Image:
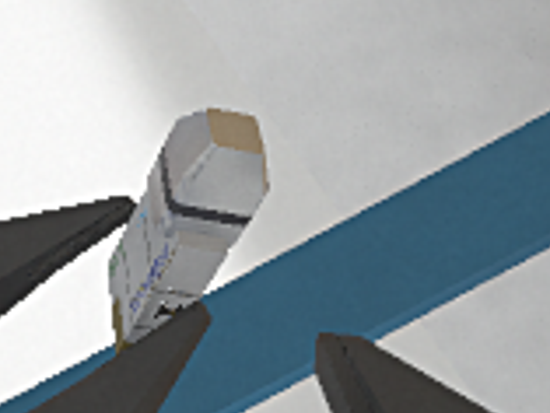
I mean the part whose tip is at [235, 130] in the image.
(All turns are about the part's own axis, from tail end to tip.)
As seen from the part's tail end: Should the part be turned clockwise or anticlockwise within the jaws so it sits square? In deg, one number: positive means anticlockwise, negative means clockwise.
-22

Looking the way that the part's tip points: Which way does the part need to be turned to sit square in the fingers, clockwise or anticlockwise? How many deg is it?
22° clockwise
